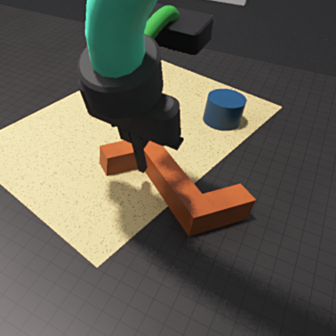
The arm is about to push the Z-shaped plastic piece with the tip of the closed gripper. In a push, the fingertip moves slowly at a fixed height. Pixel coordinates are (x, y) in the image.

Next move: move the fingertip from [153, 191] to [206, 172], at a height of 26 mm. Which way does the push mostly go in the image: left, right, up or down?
right

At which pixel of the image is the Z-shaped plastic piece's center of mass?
[169, 179]

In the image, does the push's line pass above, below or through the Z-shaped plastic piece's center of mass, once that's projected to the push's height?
Below it

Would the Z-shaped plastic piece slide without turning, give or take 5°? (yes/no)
no
